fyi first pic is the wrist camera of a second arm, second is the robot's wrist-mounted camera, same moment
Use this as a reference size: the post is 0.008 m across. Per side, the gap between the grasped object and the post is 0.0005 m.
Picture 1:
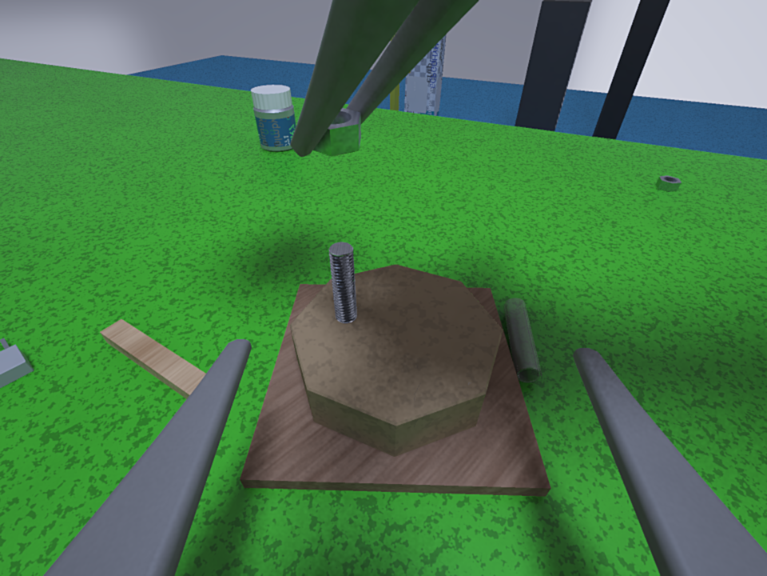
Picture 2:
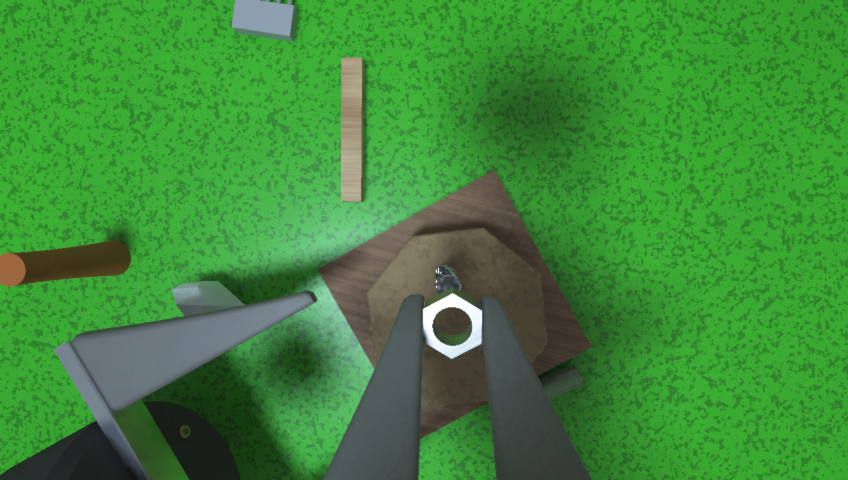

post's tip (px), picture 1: [340, 248]
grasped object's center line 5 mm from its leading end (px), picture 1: [334, 124]
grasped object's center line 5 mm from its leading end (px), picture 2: [452, 323]
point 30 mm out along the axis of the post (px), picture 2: [455, 307]
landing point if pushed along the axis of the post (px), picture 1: [343, 250]
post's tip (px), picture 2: [448, 287]
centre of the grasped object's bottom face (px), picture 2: [452, 317]
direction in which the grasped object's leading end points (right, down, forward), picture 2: [0.08, -0.10, 0.99]
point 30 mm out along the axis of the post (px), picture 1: [333, 154]

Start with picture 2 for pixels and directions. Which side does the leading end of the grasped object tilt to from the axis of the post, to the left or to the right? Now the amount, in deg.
4° right

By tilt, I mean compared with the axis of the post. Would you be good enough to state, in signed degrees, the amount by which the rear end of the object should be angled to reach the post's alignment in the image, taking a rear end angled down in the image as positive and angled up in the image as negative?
-3°

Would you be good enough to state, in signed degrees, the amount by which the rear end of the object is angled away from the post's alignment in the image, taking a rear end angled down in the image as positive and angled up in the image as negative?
+3°

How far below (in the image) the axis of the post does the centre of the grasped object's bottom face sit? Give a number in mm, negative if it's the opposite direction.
+1.5
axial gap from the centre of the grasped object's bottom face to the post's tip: 33.2 mm
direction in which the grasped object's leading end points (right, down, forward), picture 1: [-0.02, 0.71, 0.70]
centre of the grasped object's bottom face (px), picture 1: [335, 144]
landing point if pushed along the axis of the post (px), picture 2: [446, 291]
